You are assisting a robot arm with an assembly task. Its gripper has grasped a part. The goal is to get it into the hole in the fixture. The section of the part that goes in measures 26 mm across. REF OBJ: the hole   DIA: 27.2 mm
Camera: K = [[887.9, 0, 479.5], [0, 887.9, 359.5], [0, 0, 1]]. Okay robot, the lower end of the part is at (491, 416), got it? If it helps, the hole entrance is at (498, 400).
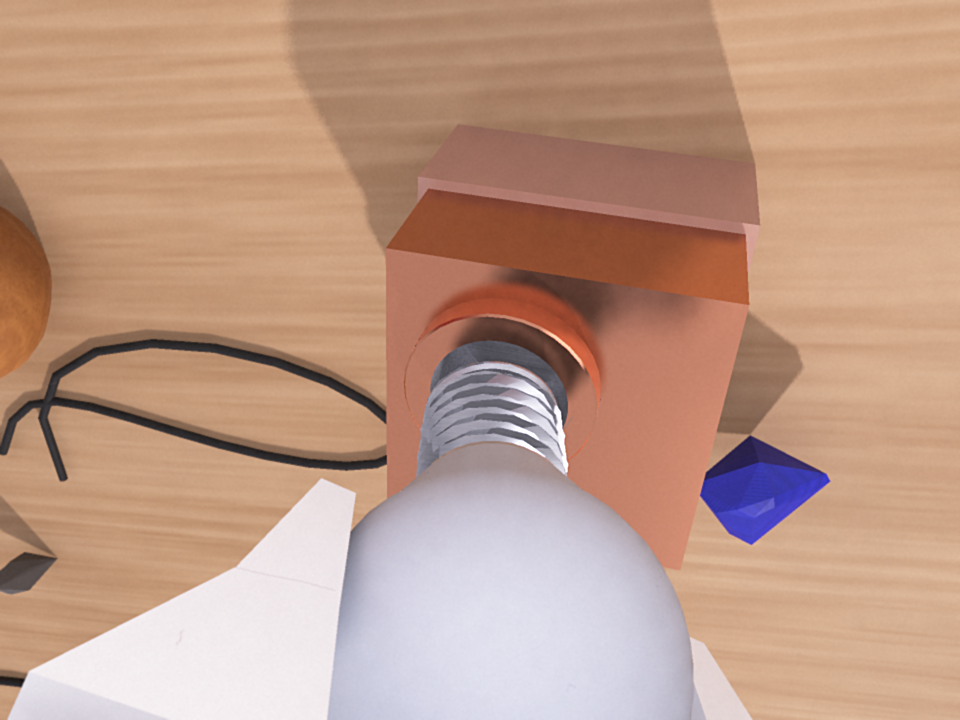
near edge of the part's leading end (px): (509, 364)
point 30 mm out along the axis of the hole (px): (460, 504)
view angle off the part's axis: 35°
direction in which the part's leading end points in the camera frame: [0.01, -0.52, 0.86]
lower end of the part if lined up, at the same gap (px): (491, 420)
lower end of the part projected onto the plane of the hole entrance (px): (498, 396)
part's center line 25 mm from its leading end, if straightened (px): (459, 506)
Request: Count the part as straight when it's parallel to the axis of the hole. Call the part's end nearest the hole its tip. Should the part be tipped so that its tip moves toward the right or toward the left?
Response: Its tip should move toward the right.
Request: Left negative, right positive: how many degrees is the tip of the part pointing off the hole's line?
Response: -11°
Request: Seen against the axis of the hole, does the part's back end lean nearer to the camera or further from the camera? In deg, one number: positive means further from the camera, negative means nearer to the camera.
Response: -6
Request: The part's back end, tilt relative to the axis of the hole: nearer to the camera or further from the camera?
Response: nearer
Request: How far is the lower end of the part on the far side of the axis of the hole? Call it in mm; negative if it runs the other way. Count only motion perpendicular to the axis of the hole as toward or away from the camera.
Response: -1.0
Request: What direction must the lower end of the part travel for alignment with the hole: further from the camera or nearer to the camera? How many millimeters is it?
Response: 1.0 mm further
